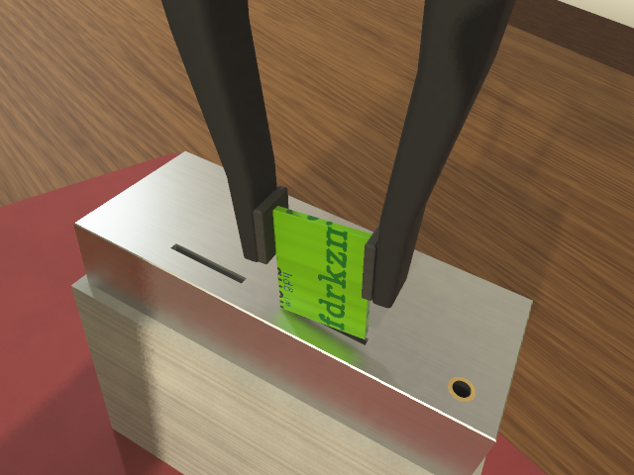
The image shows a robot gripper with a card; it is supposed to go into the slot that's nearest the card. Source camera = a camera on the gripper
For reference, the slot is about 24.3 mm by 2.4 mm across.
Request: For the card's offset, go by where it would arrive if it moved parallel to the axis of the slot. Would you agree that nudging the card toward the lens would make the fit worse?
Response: Yes
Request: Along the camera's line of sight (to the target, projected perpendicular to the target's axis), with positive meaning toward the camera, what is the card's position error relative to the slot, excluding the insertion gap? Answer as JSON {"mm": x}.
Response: {"mm": 1}
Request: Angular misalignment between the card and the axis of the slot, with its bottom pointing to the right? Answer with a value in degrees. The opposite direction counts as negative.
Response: 7.9
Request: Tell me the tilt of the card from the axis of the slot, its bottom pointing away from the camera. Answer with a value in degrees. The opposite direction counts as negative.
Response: -1.4
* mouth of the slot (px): [325, 321]
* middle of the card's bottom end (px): [322, 320]
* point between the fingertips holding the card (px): [323, 266]
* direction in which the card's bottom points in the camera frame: [0.00, 0.78, 0.62]
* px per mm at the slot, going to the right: 3.8
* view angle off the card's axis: 41.7°
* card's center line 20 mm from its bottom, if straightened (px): [334, 266]
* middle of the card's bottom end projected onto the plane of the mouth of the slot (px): [322, 325]
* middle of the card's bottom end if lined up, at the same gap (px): [325, 316]
